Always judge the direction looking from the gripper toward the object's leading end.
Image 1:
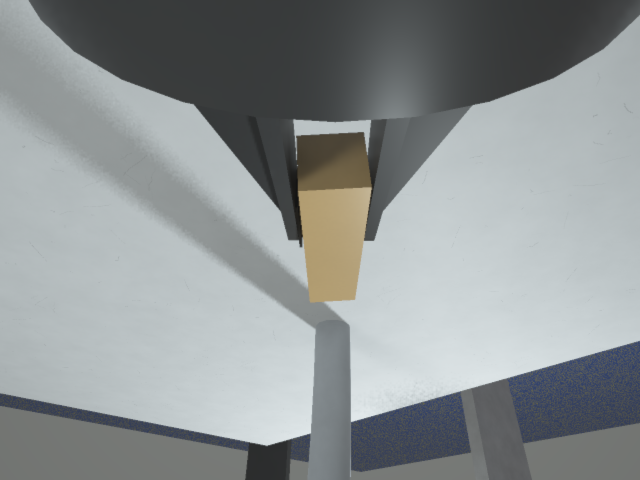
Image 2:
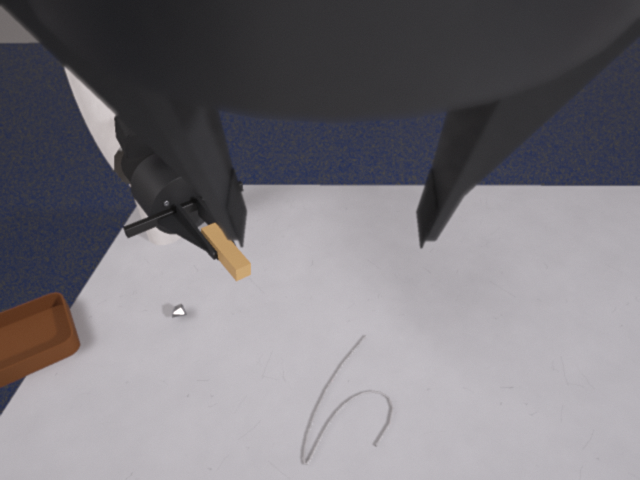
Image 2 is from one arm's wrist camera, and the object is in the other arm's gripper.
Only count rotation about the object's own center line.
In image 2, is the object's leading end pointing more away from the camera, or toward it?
Toward
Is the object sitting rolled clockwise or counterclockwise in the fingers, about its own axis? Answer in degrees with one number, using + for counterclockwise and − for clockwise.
4.0
